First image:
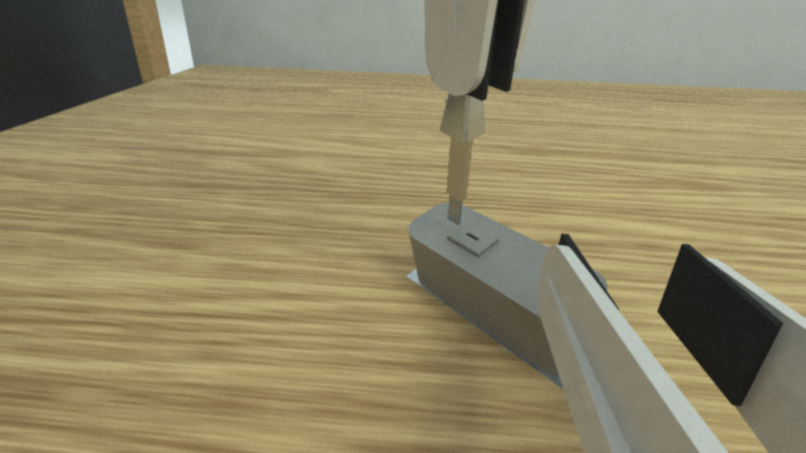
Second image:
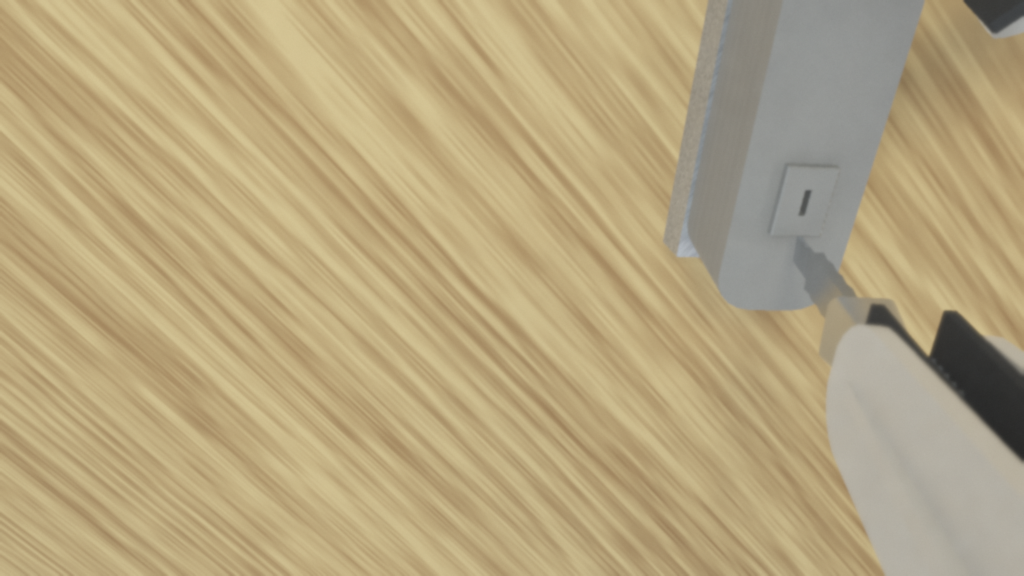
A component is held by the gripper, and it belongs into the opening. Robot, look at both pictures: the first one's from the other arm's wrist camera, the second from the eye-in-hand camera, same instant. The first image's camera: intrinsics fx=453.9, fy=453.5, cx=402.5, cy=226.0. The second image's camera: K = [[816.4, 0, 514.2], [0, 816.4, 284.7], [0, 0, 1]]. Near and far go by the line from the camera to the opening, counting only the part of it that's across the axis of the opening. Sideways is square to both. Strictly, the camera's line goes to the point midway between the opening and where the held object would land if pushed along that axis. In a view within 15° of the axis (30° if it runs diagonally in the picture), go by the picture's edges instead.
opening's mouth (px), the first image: (472, 236)
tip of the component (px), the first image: (453, 221)
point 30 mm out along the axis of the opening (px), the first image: (466, 173)
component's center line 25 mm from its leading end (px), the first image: (458, 170)
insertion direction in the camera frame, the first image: [0.17, 0.78, 0.60]
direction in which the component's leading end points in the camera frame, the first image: [-0.01, 0.79, 0.61]
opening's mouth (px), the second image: (805, 203)
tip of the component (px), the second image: (797, 248)
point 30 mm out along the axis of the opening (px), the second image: (863, 268)
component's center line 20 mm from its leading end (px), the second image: (823, 283)
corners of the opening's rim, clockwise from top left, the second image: (805, 190), (812, 190), (804, 216), (798, 216)
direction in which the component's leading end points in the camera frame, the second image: [0.05, -0.41, 0.91]
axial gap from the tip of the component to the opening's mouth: 2.5 mm
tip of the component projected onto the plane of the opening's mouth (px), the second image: (793, 243)
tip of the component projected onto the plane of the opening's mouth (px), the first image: (454, 226)
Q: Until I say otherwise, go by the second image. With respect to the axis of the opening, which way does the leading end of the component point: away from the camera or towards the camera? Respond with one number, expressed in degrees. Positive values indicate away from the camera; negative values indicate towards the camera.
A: 10
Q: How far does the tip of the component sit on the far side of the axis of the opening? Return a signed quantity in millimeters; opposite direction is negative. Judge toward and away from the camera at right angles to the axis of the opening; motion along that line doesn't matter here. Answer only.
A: 7.1
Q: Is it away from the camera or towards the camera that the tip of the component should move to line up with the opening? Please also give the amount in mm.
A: 7.1 mm towards
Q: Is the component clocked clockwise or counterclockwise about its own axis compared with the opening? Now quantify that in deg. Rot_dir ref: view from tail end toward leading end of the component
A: 3 deg counterclockwise
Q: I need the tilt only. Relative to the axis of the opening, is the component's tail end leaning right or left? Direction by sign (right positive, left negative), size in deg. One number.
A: -1
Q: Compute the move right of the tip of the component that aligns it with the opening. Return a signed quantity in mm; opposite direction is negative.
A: 7.8
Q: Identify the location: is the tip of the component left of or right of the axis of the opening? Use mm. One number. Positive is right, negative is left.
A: -7.8
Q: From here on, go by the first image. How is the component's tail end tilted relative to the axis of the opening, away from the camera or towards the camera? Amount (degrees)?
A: 0 deg
